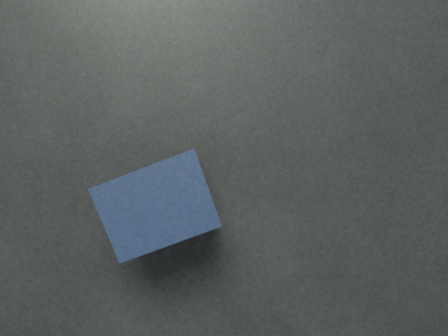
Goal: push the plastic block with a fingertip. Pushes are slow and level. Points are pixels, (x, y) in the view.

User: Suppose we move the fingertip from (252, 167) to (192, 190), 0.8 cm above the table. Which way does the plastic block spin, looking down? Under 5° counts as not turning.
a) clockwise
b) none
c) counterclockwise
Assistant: b
